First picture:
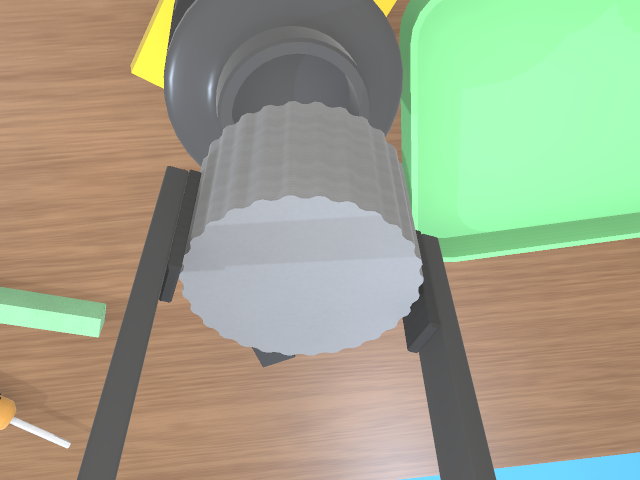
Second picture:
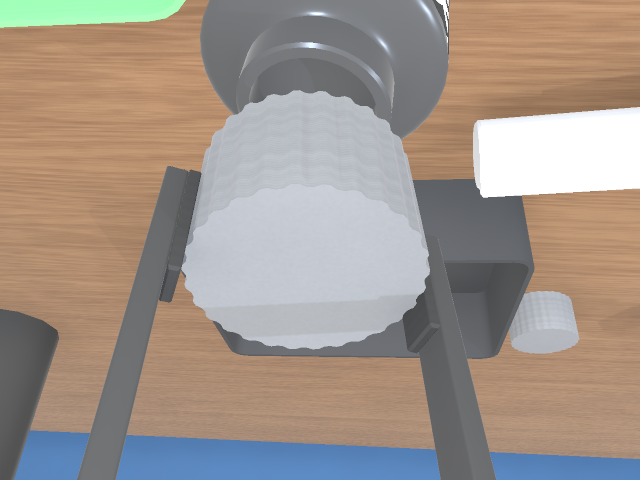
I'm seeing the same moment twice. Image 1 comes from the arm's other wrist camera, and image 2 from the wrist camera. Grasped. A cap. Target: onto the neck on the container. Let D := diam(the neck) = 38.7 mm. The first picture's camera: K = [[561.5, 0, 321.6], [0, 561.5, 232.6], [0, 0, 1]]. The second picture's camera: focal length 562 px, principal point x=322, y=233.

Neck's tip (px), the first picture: x=296, y=118
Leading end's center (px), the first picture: x=302, y=190
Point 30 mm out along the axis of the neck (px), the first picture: x=317, y=175
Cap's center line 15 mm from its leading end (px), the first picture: x=302, y=239
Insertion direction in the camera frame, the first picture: [-0.18, -0.56, 0.81]
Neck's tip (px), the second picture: x=312, y=112
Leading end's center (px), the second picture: x=306, y=181
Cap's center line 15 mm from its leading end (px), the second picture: x=306, y=231
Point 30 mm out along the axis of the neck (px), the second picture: x=291, y=206
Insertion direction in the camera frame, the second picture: [0.14, -0.80, 0.59]
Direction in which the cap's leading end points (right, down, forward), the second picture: [-0.02, -0.70, 0.72]
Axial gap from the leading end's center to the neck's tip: 26.9 mm
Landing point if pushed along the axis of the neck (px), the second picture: x=323, y=97
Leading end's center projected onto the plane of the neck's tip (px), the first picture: x=286, y=137
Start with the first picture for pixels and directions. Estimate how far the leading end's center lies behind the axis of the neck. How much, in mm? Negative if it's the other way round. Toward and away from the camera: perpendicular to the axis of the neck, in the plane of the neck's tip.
4.0
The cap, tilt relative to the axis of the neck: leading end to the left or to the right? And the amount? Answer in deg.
Right, 11 degrees
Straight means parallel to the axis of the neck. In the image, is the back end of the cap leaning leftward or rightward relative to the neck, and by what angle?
Leftward, 11°
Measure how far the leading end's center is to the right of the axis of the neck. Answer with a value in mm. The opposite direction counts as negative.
-3.9
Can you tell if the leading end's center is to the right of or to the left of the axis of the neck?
Left
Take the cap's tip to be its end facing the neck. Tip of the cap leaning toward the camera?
Yes
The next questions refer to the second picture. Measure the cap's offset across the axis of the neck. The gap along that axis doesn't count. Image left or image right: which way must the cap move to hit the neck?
Image left
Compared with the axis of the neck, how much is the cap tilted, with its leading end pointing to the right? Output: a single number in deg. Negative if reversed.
-7
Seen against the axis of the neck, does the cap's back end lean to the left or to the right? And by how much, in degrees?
Right, 7 degrees
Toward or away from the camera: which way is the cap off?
Toward the camera
